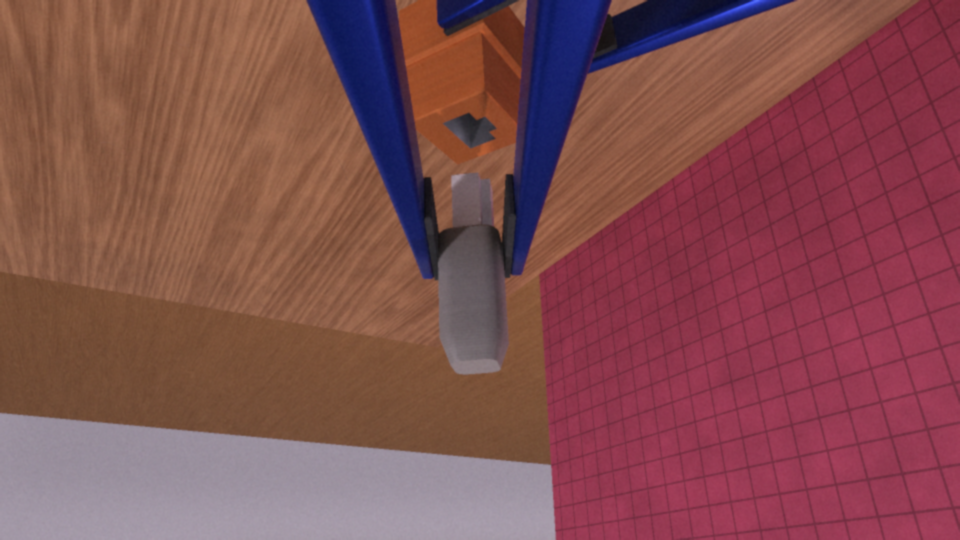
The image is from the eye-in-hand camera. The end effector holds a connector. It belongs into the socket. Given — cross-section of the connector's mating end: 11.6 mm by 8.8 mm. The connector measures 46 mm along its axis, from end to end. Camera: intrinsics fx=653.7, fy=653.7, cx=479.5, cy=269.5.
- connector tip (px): (468, 185)
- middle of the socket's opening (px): (469, 131)
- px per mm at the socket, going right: 4.3
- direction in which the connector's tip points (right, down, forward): [-0.04, -0.91, 0.41]
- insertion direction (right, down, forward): [-0.04, -0.91, 0.41]
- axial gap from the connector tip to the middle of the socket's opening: 6.4 mm
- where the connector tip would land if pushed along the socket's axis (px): (467, 163)
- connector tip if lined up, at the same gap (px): (470, 154)
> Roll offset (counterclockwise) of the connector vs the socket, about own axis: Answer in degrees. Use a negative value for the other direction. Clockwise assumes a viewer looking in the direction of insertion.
-23
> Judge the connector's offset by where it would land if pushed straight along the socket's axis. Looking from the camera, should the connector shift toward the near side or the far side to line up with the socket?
Near side
